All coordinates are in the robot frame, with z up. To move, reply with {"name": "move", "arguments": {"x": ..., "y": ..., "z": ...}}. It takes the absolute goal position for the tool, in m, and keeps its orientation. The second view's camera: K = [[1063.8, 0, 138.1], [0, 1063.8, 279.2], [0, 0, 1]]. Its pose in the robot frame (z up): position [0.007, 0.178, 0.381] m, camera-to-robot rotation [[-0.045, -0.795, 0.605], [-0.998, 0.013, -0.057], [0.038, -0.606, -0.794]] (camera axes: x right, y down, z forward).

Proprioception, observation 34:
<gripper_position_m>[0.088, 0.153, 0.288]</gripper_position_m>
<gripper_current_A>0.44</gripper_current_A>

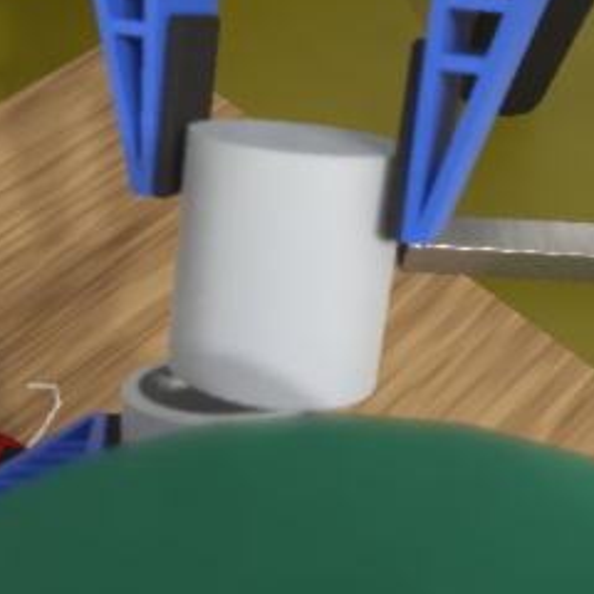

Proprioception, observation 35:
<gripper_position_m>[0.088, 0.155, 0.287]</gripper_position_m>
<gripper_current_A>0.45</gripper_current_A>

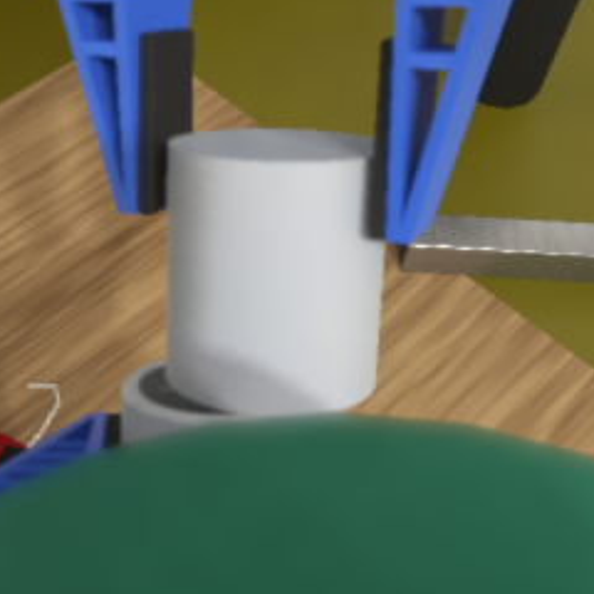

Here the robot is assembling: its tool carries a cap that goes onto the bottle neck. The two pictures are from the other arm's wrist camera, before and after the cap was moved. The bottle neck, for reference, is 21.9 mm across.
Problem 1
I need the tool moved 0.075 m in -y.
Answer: {"name": "move", "arguments": {"x": 0.088, "y": 0.080, "z": 0.287}}
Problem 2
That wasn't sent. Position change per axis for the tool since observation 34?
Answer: [0.000, 0.002, -0.001]
